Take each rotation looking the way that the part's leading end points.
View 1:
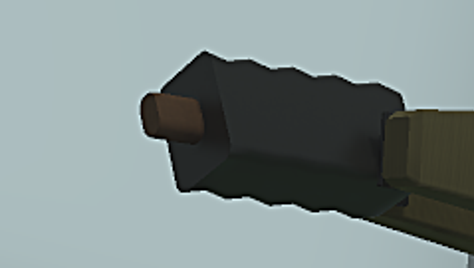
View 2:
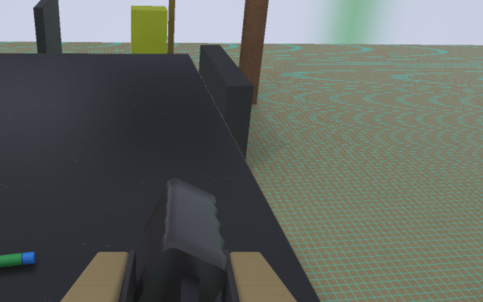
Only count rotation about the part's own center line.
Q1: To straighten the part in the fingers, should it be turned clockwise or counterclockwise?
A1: Counterclockwise
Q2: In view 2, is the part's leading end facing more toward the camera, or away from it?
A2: Away
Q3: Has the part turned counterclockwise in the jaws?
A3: No
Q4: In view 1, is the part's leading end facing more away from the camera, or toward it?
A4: Toward
